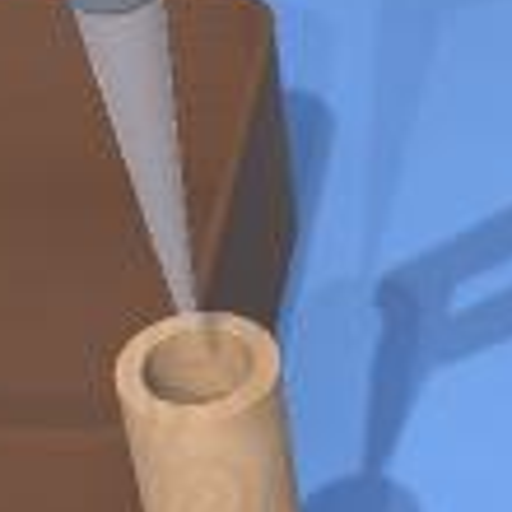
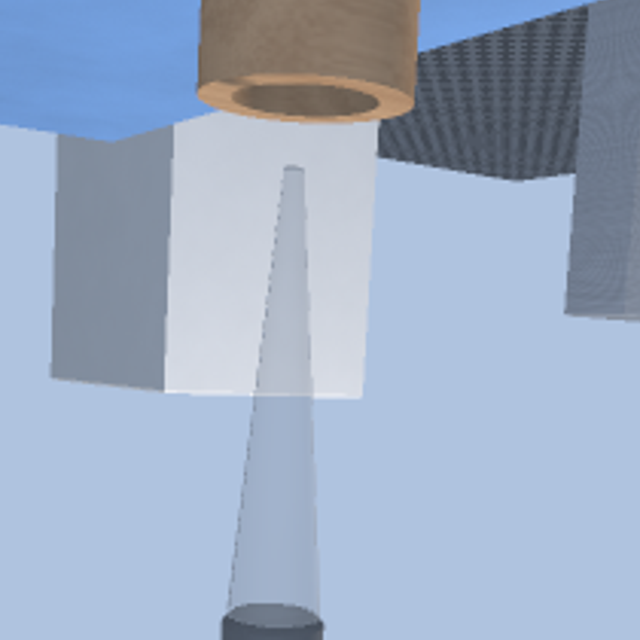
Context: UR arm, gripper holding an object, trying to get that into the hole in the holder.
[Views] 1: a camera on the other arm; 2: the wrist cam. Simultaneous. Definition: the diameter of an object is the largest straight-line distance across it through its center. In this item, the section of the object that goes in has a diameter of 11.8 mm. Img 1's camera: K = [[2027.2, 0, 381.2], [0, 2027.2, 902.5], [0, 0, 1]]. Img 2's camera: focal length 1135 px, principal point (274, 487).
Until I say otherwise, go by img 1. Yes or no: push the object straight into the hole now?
Yes. It's lined up and straight, so slide it straight in.
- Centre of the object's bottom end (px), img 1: (189, 321)
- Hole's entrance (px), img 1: (197, 366)
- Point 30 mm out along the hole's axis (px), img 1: (167, 199)
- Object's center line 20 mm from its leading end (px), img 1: (164, 211)
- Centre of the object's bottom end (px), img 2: (294, 167)
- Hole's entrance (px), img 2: (305, 101)
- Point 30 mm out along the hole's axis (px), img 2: (291, 357)
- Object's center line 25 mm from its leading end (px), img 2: (284, 379)
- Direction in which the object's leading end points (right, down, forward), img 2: [0.05, -0.99, -0.16]
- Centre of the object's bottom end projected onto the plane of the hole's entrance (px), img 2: (297, 100)
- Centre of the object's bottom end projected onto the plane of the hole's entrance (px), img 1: (196, 362)
